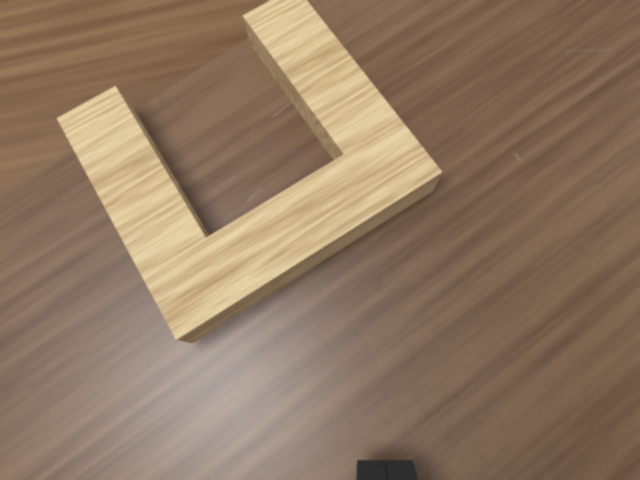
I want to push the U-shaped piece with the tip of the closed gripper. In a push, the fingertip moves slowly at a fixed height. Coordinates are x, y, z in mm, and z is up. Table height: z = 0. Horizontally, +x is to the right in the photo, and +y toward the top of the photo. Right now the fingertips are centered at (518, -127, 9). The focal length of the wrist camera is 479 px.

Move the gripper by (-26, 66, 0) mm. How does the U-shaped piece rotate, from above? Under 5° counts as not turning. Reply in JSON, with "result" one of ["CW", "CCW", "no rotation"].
{"result": "no rotation"}
